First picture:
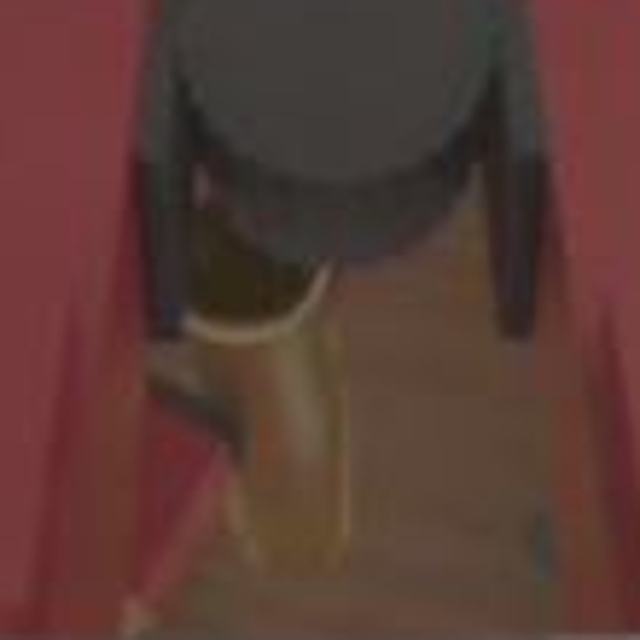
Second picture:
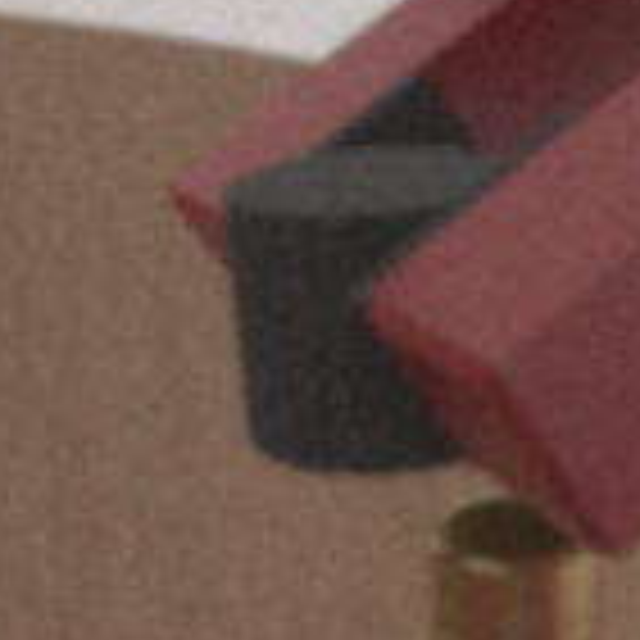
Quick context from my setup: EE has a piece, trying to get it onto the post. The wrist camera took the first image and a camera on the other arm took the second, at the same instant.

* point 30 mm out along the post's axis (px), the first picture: (207, 84)

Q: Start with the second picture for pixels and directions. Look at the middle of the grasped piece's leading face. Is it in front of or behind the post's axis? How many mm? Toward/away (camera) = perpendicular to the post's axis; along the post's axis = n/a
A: 3.2 mm behind

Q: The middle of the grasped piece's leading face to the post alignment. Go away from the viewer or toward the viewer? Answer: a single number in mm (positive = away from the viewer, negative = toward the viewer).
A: -3.2
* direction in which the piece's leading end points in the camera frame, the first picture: [0.00, 0.37, 0.93]
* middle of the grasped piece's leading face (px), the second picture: (385, 418)
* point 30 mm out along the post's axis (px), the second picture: (511, 61)
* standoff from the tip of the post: 6.6 mm
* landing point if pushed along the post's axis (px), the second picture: (390, 509)
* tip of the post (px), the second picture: (514, 526)
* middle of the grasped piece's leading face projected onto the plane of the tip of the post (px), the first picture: (338, 171)
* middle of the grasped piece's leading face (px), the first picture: (338, 137)
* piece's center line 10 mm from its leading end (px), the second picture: (375, 271)
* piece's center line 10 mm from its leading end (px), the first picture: (337, 75)
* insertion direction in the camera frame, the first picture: [0.00, 0.36, 0.93]
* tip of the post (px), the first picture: (240, 255)

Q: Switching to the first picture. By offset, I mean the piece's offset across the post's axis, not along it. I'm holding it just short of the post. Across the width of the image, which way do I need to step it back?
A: To the left.
